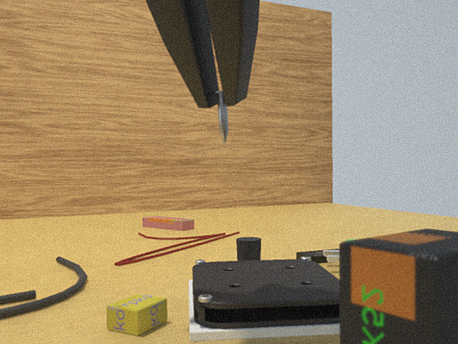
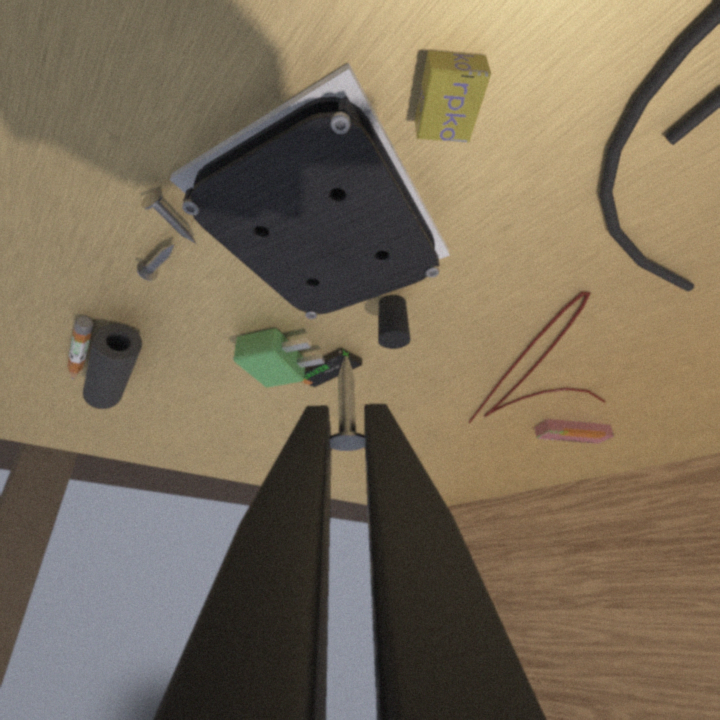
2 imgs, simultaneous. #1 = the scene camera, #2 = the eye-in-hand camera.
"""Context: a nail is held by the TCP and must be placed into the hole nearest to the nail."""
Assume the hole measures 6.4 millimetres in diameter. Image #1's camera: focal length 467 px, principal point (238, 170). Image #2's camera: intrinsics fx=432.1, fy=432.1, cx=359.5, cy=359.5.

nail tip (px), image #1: (224, 145)
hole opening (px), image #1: (234, 285)
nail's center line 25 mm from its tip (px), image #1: (222, 98)
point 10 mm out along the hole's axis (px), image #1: (234, 267)
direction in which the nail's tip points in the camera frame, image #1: [0.06, 1.00, 0.05]
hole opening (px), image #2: (337, 195)
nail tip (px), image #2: (346, 356)
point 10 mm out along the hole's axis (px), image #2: (337, 213)
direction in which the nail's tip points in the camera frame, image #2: [-0.03, -0.84, 0.55]
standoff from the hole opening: 75.6 mm
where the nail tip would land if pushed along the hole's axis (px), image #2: (348, 191)
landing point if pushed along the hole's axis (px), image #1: (225, 285)

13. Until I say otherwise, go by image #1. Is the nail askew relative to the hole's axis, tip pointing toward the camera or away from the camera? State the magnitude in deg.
away, 2°

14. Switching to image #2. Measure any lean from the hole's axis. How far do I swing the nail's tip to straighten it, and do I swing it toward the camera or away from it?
3°, toward the camera
